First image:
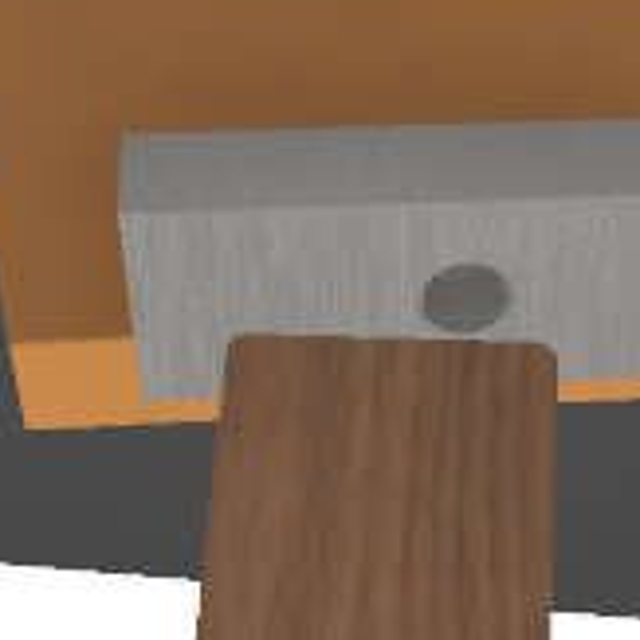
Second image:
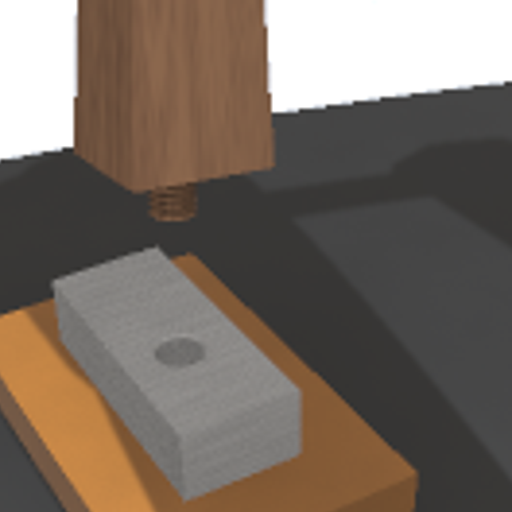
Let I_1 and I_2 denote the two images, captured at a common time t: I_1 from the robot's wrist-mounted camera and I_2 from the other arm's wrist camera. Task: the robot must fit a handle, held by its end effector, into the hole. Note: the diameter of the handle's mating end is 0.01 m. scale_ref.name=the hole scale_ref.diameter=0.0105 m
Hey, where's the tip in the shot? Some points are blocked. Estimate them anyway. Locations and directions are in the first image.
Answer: (395, 406)

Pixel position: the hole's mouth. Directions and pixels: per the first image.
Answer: (466, 303)

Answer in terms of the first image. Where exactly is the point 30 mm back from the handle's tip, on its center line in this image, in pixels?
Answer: (384, 583)

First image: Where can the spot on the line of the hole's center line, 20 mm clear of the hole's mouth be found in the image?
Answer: (489, 407)

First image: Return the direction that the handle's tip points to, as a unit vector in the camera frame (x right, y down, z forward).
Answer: [0.01, -0.64, 0.77]

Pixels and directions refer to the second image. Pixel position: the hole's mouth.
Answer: (179, 349)

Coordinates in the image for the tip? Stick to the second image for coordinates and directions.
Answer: (172, 213)

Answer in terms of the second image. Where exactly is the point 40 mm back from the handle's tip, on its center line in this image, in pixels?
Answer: (169, 25)

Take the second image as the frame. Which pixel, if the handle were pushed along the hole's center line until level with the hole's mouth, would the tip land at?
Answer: (179, 315)

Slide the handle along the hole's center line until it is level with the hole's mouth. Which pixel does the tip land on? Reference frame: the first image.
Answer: (374, 267)

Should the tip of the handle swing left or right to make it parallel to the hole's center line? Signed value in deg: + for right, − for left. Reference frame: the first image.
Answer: -6

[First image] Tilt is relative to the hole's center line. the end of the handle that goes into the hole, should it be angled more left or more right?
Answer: left

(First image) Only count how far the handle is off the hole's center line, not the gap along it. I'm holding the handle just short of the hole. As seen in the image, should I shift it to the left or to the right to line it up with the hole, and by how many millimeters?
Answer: To the right, 10 mm

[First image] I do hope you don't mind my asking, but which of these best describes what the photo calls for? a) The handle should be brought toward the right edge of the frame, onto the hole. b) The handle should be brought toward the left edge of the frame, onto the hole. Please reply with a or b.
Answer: a

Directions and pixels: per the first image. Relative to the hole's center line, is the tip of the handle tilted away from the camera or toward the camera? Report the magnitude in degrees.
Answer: away, 7°

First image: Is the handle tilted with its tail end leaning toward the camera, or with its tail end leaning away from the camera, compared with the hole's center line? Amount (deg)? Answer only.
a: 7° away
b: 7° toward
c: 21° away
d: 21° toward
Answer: b

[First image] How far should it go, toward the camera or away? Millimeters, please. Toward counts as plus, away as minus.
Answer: -8 mm

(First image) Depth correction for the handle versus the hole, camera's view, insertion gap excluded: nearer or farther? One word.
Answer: farther
